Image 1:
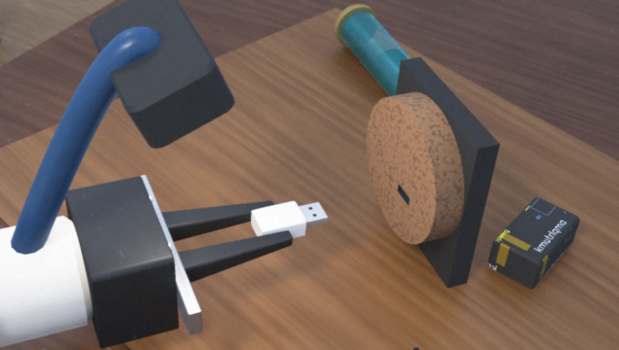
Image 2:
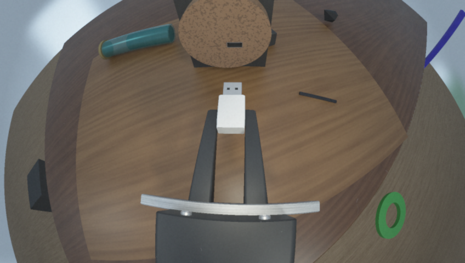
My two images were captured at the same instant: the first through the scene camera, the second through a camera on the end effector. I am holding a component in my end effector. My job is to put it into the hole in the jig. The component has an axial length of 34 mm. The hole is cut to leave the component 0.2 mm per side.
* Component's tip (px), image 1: (323, 212)
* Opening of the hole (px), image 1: (403, 194)
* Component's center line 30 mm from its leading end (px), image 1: (265, 225)
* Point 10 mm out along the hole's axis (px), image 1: (385, 198)
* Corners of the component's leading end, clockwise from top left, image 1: (318, 201), (328, 217), (327, 224), (318, 208)
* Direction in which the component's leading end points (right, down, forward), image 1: [0.93, -0.19, 0.32]
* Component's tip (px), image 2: (232, 84)
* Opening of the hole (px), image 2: (234, 44)
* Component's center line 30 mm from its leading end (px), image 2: (231, 124)
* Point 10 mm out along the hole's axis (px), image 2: (234, 52)
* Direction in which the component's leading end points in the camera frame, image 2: [0.03, -0.92, 0.39]
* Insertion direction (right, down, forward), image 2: [0.03, -0.92, 0.38]
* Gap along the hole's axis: 43.9 mm
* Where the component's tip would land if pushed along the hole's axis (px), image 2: (234, 44)
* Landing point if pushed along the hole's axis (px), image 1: (403, 194)
